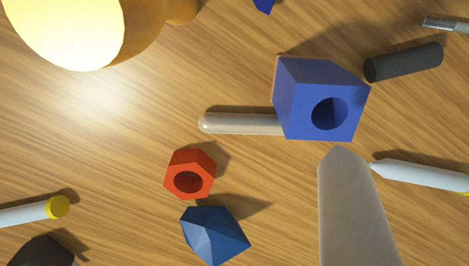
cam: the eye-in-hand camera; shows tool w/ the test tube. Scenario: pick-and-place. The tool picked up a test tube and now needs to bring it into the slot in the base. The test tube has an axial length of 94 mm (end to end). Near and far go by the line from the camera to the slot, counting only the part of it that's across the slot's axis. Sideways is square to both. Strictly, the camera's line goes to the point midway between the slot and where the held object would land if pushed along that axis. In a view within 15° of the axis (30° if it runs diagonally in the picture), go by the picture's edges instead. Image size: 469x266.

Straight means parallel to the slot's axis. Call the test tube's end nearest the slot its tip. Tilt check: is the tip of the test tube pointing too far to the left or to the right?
right
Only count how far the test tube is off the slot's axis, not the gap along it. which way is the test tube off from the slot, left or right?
left
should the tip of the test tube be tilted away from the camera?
no
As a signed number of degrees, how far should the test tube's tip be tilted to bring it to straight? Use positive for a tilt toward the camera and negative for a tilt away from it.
+12°
